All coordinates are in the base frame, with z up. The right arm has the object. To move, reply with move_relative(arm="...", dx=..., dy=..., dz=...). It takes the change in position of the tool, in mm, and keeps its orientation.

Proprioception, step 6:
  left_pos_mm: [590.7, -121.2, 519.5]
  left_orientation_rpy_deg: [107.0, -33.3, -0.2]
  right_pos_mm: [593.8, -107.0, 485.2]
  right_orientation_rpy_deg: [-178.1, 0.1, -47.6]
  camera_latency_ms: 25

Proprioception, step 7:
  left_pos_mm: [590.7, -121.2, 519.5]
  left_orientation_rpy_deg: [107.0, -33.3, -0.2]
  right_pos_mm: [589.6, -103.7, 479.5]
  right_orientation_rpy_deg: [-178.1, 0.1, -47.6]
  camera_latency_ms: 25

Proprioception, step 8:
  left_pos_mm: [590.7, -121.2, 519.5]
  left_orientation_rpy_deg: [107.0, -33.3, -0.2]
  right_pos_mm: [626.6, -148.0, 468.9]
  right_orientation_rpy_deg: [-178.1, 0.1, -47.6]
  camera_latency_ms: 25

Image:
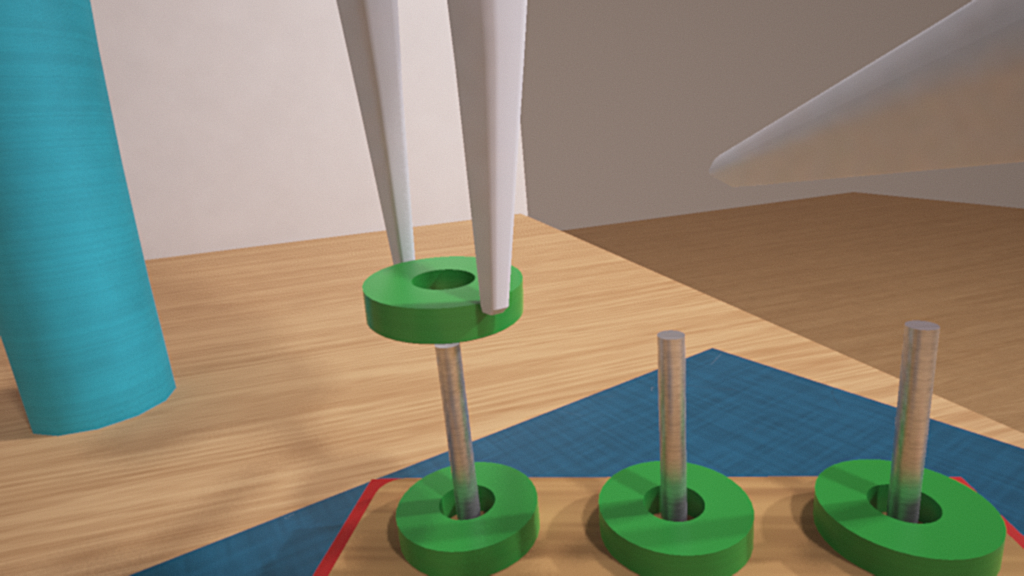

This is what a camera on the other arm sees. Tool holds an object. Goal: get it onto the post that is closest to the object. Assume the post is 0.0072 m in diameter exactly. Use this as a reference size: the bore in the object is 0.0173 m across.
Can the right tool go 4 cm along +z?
move_relative(arm="right", dx=0.0, dy=0.0, dz=40.0)
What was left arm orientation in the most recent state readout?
[107.0, -33.3, -0.2]
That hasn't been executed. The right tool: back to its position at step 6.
move_relative(arm="right", dx=-32.8, dy=41.0, dz=16.3)
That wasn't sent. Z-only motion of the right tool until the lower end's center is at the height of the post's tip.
move_relative(arm="right", dx=0.0, dy=0.0, dz=-9.3)
